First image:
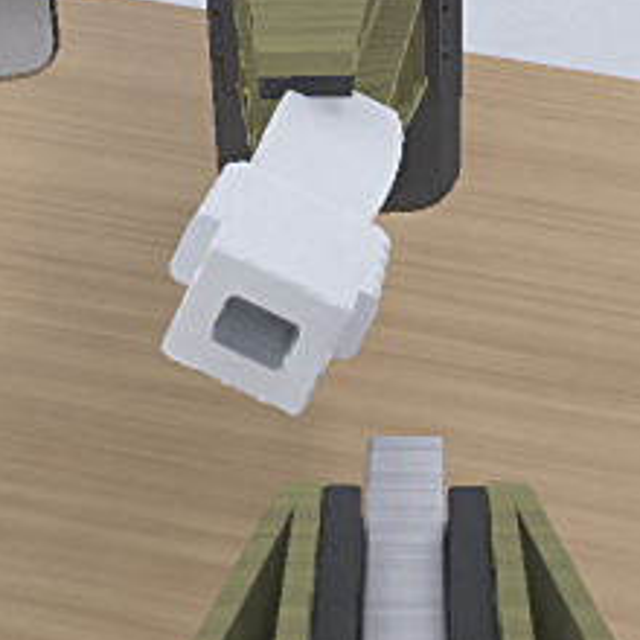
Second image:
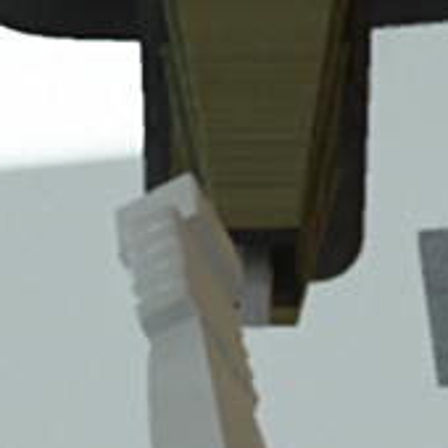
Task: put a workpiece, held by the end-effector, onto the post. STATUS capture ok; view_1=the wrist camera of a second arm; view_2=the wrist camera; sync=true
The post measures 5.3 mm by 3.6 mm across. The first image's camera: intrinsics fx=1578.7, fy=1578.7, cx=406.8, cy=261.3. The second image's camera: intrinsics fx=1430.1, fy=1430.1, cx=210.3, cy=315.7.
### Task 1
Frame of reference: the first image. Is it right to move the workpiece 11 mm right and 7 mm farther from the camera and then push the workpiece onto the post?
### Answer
No. Swing the workpiece's rear end 4 degrees left and 7 degrees closer to the camera, pivoting on its leading end. Roll it 26 degrees clockwise, as seen from its rear end. Then make that move, and slide it straight on.
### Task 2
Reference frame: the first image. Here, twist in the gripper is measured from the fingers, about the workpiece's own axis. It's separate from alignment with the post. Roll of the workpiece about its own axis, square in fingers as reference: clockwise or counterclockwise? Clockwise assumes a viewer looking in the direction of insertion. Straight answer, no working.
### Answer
Counterclockwise
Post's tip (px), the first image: (405, 455)
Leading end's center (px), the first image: (255, 333)
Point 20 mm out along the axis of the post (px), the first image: (405, 320)
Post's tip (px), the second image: (254, 307)
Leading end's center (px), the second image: (175, 231)
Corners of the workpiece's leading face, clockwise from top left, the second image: (111, 210), (190, 170), (237, 251), (161, 289)
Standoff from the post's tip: 2 mm
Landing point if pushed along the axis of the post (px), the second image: (176, 221)
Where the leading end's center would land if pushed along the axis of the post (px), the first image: (251, 350)
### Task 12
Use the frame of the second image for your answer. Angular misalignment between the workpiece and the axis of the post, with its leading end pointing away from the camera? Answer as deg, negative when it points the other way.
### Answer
-3
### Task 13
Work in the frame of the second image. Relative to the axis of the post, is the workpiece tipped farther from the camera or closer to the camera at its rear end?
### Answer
Farther
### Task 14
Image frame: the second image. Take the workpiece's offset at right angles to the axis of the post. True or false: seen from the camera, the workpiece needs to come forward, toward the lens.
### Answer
False
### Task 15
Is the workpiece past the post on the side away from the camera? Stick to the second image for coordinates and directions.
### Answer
No
